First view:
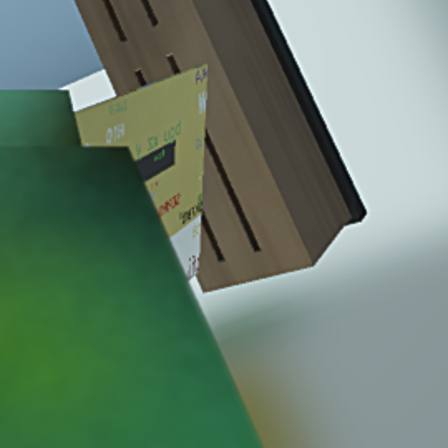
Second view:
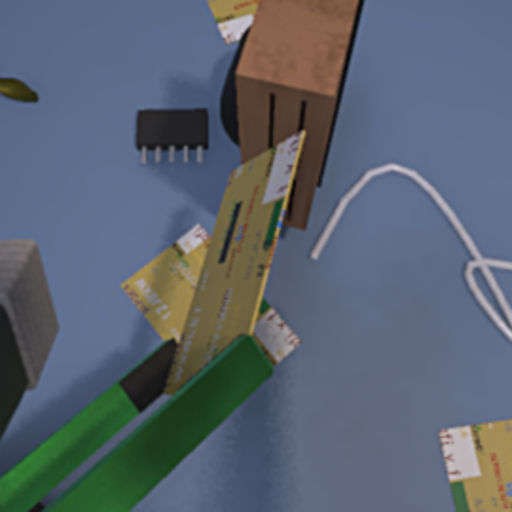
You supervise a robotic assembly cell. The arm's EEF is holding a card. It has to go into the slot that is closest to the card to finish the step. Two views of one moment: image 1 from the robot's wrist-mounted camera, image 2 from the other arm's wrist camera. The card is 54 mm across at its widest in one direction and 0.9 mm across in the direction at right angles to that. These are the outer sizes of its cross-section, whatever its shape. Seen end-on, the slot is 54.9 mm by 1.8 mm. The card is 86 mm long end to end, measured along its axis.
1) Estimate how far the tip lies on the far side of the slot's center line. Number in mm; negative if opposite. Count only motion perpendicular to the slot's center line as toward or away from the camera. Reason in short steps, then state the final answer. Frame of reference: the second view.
The second view: tip at (264, 153), slot at (270, 132)
The first view: tip at (201, 170), slot at (212, 152)
Let g be the gap along the axis, d the offset away from the second view's camera, and s the offset to the right in the second view
s ≈ -0.2 mm
In the second view it looks 7.6 mm out along the axis: 0.89 g + 0.45 d = 7.6
In the first view it looks 2.4 mm across the axis (down is positive): -0.96 d - 0.29 s = 2.4
Solving: g = 9.8 mm, d = -2.4 mm
Answer: -2.4
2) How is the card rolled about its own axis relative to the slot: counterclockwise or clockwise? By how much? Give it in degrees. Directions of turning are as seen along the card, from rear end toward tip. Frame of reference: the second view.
clockwise, 29°
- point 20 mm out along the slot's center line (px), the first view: (180, 171)
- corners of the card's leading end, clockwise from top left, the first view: (204, 69), (207, 69), (199, 267), (195, 266)
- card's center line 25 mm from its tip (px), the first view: (157, 199)
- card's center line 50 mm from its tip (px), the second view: (226, 287)
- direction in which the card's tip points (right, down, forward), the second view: [0.25, -0.90, 0.37]
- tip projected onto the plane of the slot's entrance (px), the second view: (271, 129)
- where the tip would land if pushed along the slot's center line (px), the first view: (216, 161)
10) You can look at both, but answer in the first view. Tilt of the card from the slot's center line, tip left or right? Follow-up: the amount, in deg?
0°
